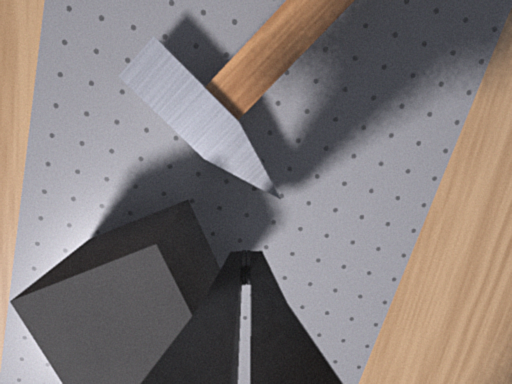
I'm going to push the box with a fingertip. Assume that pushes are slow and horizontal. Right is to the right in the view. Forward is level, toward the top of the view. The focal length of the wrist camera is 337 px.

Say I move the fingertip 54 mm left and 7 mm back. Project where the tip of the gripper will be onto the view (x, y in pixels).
(127, 273)

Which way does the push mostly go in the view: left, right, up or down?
left

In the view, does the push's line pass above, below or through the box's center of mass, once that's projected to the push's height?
Above it

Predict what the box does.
It slides, and turns counterclockwise by about 25° (seen from above).
